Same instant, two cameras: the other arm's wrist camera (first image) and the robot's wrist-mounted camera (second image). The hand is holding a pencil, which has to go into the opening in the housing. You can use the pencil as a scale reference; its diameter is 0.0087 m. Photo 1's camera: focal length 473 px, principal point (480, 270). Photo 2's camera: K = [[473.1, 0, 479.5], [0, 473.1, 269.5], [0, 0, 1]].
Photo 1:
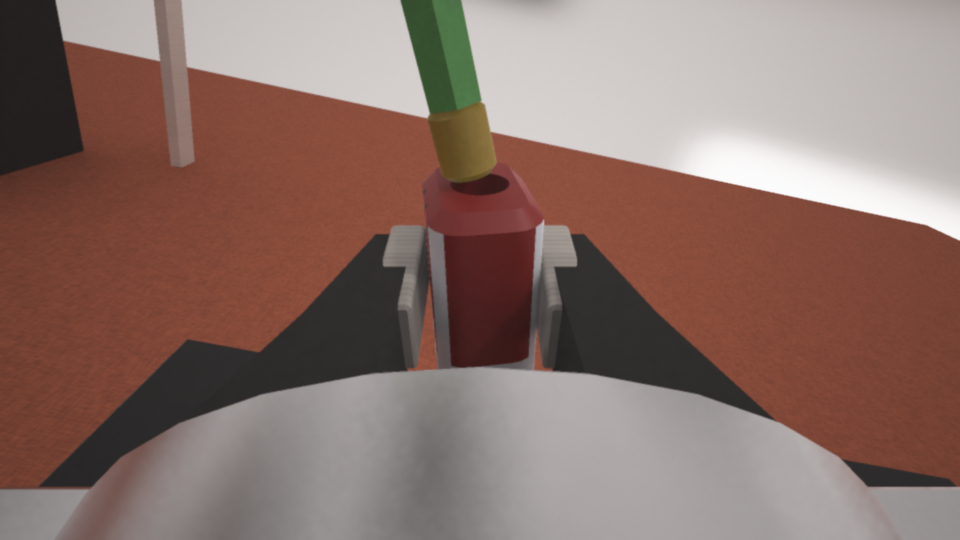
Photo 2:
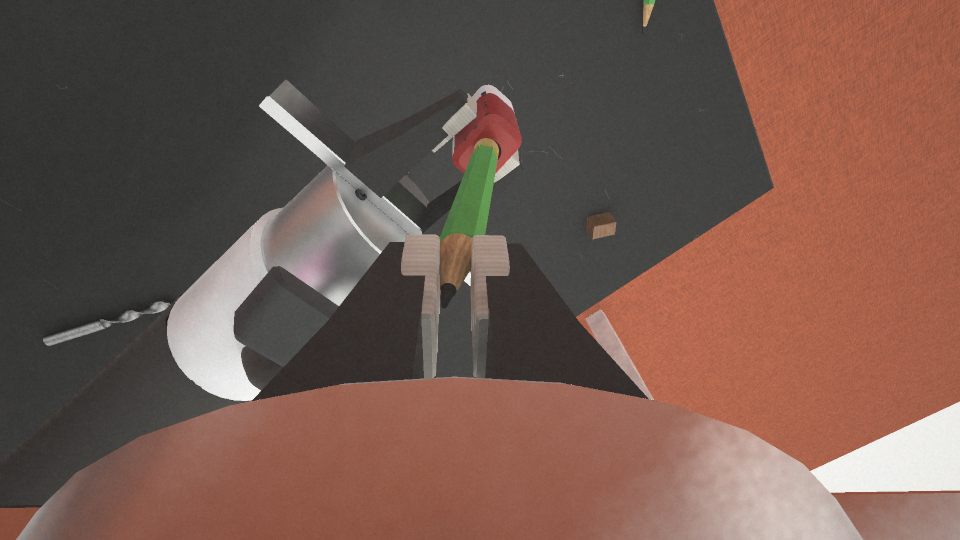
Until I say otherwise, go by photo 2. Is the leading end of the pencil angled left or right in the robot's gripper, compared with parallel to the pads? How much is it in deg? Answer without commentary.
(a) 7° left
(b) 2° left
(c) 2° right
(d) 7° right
d

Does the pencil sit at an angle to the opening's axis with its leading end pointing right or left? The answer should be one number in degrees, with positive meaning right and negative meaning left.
+5

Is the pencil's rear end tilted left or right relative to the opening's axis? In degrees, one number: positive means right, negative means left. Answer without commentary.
-5

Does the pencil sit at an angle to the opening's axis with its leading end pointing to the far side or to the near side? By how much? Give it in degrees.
far side, 11°

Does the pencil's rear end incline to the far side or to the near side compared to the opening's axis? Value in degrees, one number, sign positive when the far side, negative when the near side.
-11

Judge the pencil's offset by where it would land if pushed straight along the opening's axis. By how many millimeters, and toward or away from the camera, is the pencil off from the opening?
1.4 mm toward the camera.

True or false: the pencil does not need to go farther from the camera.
False

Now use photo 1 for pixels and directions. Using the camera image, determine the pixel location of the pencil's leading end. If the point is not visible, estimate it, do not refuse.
(470, 173)

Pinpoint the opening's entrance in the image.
(479, 183)

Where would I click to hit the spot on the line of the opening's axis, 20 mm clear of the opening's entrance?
(478, 43)

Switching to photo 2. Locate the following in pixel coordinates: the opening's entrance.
(488, 152)

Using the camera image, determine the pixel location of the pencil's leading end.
(486, 150)

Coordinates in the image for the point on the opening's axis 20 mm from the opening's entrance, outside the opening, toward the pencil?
(491, 176)

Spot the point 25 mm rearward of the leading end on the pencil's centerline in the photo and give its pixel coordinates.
(481, 168)

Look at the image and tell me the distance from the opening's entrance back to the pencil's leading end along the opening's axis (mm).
1.5 mm

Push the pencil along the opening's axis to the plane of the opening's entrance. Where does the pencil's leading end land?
(486, 148)

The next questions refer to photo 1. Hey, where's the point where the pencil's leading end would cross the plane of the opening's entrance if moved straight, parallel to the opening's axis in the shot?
(470, 182)
